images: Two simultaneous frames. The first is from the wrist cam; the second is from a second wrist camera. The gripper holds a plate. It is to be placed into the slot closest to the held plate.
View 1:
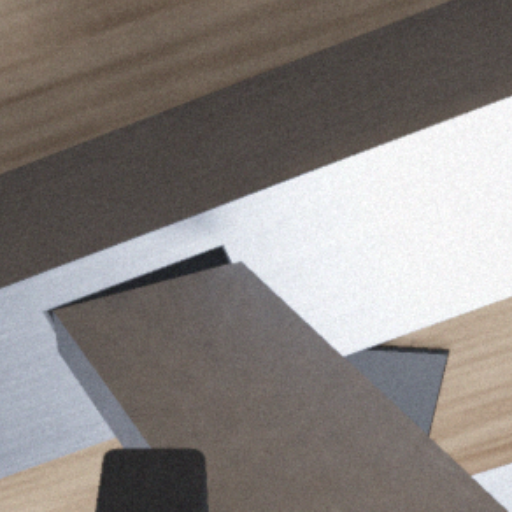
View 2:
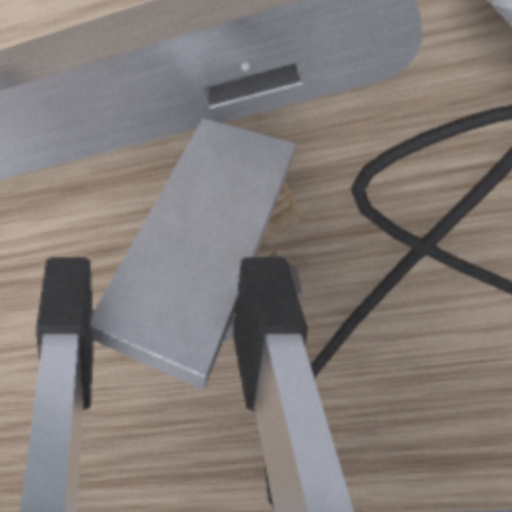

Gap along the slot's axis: 12 mm
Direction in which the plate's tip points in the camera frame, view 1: [-0.42, -0.28, 0.86]
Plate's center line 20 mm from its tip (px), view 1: (223, 388)
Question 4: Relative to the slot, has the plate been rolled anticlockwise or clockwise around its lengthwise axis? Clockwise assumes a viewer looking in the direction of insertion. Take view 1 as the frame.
Clockwise
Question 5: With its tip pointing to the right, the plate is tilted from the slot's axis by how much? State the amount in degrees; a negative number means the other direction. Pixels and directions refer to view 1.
-20.6
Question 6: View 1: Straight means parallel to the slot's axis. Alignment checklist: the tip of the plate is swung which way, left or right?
left
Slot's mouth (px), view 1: (142, 297)
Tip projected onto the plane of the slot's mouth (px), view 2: (243, 111)
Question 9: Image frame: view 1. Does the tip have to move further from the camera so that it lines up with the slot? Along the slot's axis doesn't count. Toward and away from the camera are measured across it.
Yes
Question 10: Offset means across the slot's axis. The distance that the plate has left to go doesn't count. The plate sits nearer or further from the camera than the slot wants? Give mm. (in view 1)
Nearer, 8 mm.
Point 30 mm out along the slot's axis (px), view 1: (144, 473)
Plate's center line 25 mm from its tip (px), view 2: (211, 213)
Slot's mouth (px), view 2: (251, 86)
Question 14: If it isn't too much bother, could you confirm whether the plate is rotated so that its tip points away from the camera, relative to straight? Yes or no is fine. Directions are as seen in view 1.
Yes
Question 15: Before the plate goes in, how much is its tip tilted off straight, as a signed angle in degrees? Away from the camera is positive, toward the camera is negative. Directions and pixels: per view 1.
+10.0°
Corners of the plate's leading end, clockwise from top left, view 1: (52, 309), (240, 260), (243, 299), (57, 351)
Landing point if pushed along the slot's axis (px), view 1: (150, 245)
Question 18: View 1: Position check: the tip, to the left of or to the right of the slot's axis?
Right
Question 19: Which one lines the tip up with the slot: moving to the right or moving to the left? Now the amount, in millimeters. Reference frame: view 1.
1 mm left
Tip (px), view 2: (247, 137)
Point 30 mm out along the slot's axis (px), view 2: (264, 160)
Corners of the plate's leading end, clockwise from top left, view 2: (203, 117), (296, 143), (293, 158), (202, 133)
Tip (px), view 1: (151, 304)
